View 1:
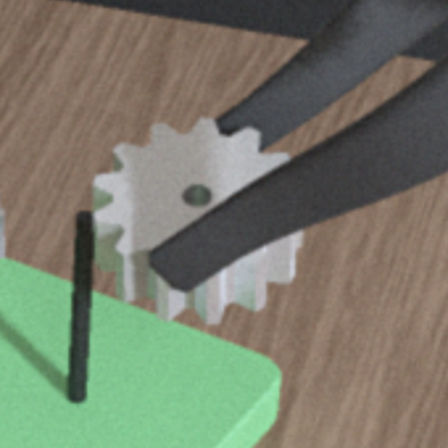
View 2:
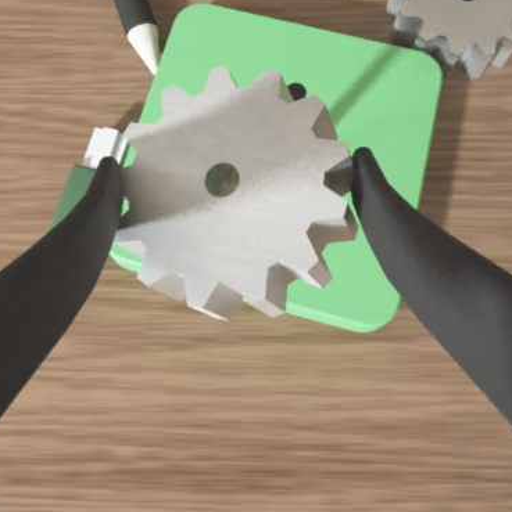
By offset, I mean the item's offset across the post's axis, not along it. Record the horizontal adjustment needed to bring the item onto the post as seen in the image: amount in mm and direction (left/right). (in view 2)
9 mm right

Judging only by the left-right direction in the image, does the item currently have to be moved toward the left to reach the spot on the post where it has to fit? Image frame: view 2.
No

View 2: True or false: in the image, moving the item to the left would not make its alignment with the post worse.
False

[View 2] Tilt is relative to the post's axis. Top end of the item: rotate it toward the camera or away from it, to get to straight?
Away

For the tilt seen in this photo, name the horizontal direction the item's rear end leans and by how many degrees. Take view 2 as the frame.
Left, 15.1°

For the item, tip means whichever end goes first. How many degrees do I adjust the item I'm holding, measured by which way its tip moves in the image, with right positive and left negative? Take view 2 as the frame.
-15.1°

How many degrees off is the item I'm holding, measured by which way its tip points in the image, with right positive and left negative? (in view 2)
15.1°

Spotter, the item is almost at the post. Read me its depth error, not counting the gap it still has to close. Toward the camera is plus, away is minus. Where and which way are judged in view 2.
+31 mm
